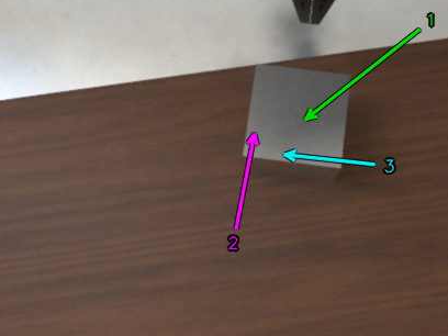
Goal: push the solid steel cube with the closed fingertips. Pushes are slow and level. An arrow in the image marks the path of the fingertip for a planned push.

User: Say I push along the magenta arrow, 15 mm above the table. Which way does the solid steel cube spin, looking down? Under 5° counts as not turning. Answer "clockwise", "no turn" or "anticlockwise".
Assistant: clockwise
